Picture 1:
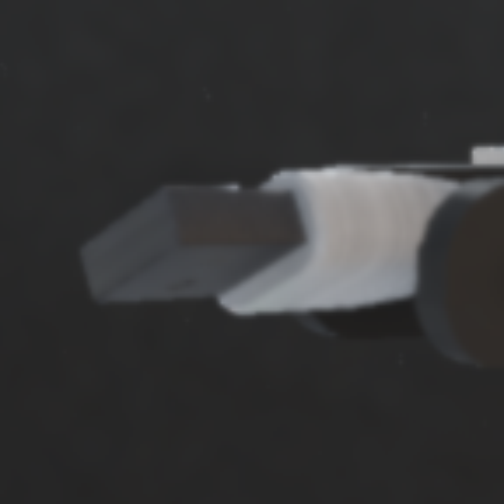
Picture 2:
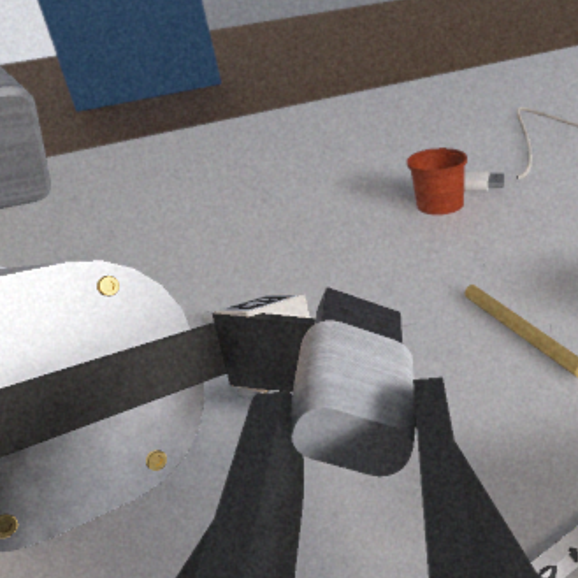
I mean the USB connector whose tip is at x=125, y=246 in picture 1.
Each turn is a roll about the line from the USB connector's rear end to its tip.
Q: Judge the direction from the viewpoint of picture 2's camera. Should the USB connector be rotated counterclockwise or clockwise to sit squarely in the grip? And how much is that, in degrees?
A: Counterclockwise, 27°
